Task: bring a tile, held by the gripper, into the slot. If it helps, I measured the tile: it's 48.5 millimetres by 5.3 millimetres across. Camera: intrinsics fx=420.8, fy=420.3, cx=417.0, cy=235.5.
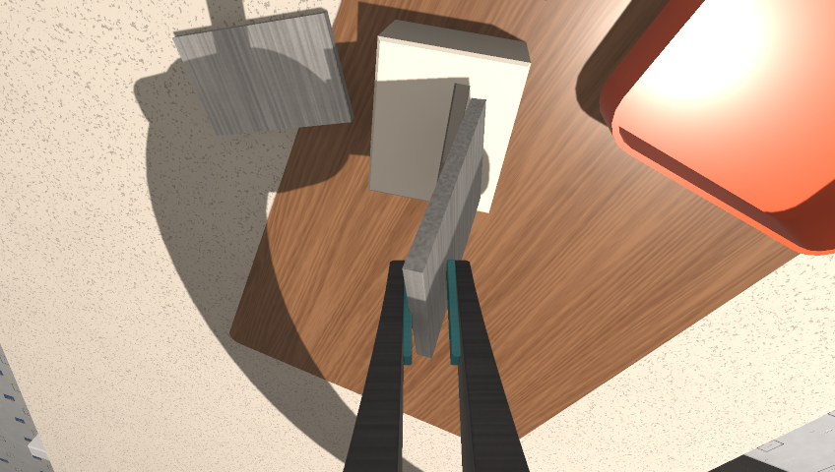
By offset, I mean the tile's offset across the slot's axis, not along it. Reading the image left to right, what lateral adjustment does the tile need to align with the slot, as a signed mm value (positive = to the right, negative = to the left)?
-11 mm
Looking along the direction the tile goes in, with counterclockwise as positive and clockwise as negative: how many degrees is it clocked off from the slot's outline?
8°
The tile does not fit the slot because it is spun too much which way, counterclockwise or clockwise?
counterclockwise
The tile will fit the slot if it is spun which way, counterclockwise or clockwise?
clockwise
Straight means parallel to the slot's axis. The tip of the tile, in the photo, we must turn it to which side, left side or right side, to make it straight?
left
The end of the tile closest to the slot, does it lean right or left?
It leans right.
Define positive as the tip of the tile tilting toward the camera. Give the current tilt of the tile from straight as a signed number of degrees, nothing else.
15
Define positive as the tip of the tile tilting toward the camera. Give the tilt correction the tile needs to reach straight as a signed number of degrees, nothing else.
-15
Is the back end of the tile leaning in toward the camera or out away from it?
away
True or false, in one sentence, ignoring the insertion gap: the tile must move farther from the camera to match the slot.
True, it must move farther from the camera.
